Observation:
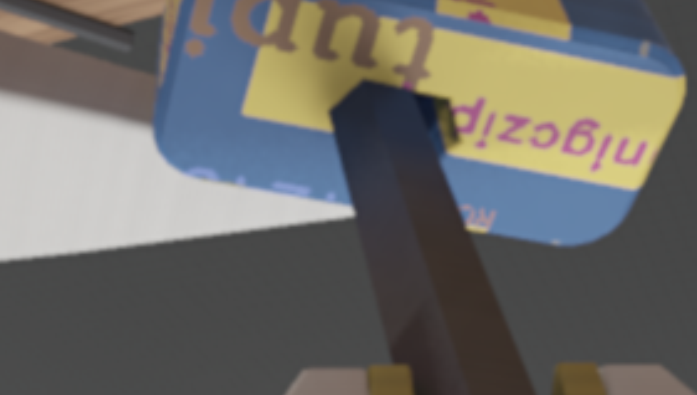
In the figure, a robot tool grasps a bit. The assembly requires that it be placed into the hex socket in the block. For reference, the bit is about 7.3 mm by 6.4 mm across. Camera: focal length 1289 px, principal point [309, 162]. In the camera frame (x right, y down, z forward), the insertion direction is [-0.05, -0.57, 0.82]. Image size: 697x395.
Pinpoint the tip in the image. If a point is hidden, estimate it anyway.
[373, 119]

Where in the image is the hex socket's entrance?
[411, 132]

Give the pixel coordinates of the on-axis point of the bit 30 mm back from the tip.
[450, 351]

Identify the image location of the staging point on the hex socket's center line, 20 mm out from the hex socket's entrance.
[448, 305]

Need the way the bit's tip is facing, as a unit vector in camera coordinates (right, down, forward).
[-0.09, -0.45, 0.89]

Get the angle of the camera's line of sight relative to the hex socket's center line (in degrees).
34°

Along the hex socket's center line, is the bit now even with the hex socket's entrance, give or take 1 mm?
Yes

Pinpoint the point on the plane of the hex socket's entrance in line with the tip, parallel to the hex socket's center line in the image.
[372, 112]

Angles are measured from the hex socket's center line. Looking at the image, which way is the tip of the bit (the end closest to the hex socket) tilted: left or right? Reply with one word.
left

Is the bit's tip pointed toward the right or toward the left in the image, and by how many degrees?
Toward the left, 4°

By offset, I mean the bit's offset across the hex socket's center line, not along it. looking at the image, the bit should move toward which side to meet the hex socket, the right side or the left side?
the right side

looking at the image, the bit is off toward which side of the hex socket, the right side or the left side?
the left side

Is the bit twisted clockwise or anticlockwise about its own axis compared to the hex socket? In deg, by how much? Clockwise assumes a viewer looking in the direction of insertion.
Clockwise, 1°

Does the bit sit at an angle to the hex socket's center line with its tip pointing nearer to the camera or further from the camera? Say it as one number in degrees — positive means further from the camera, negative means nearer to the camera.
7

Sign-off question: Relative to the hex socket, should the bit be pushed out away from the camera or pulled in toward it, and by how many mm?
Out away from the camera, 2.4 mm

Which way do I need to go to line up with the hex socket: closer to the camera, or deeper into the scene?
Deeper into the scene.
